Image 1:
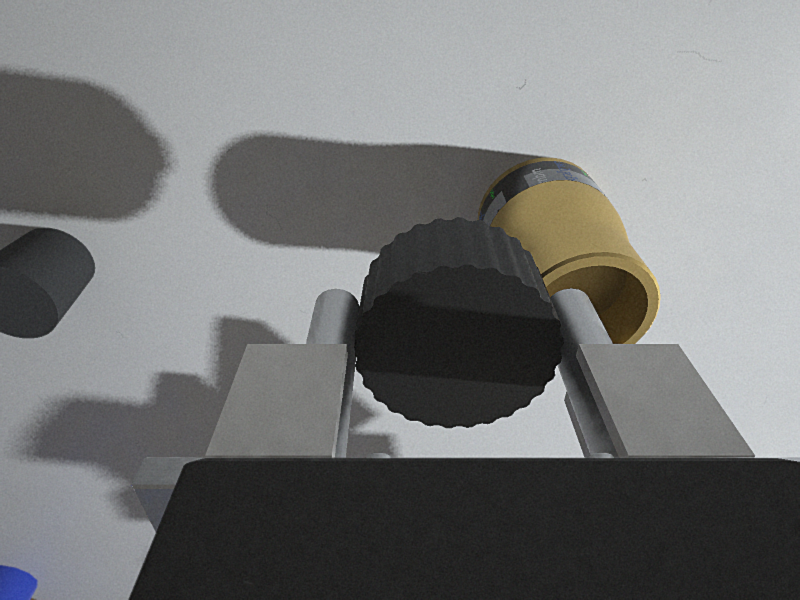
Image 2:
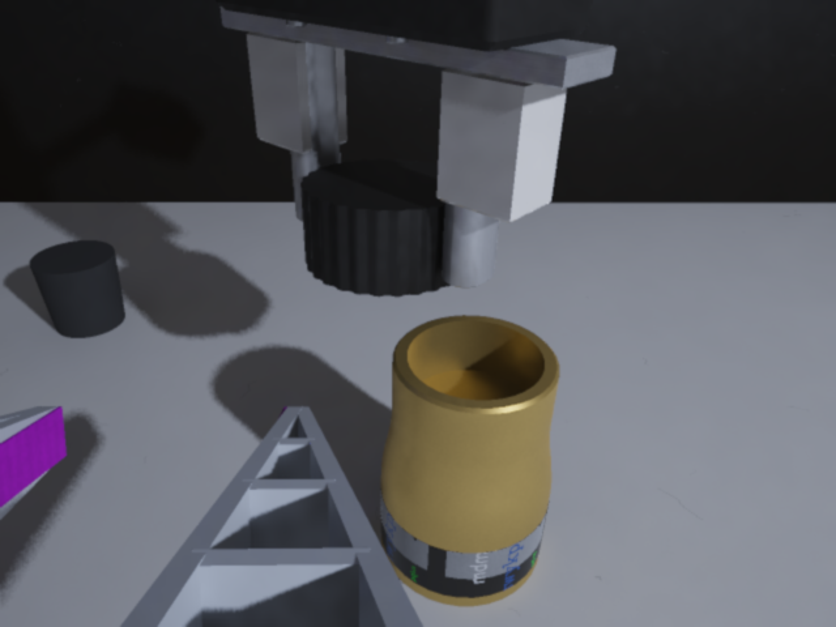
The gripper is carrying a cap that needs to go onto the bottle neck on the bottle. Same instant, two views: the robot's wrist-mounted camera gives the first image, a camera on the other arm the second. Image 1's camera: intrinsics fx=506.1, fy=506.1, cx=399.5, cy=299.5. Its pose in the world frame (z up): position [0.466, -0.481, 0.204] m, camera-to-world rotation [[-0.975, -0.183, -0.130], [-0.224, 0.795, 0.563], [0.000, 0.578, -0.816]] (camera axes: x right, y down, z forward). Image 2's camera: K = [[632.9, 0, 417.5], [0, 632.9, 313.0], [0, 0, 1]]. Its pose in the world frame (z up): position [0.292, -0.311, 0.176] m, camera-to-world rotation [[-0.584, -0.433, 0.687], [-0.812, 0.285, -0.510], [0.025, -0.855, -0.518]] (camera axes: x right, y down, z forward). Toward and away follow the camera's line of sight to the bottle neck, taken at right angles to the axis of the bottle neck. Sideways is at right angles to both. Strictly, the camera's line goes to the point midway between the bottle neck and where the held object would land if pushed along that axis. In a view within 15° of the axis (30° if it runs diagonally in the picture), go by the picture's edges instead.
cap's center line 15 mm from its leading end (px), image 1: (454, 332)
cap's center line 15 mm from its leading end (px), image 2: (388, 212)
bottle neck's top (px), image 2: (475, 356)
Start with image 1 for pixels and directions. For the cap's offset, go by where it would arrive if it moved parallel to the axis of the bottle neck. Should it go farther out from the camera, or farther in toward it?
Farther out from the camera, 27.2 mm.
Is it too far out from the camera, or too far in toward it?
Too far in toward the camera, 27.2 mm.
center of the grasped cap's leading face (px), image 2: (388, 259)
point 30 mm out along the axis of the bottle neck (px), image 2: (485, 251)
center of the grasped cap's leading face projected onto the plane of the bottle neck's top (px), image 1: (448, 282)
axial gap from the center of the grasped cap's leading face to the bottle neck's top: 8.7 mm
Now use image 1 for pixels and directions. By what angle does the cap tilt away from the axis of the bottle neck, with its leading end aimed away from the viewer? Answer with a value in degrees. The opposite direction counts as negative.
3
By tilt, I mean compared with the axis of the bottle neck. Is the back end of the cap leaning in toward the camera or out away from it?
toward
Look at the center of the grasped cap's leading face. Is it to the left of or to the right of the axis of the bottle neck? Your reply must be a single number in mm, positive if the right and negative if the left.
-34.8
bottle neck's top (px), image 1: (587, 315)
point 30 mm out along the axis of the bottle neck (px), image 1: (623, 386)
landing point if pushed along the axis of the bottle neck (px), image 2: (388, 285)
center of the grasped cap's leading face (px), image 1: (451, 299)
